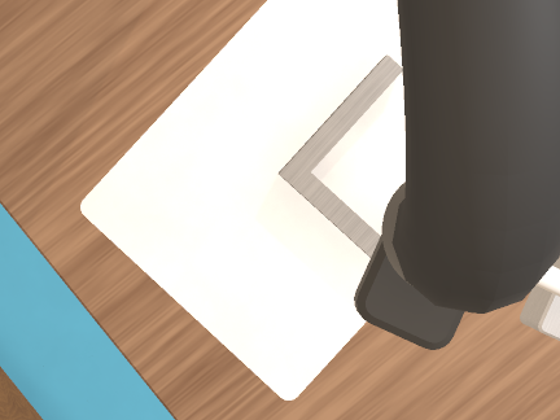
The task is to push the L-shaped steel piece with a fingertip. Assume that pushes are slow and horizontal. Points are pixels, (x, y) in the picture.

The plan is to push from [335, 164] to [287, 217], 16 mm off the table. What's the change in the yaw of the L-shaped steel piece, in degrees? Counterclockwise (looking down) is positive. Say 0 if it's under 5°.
0
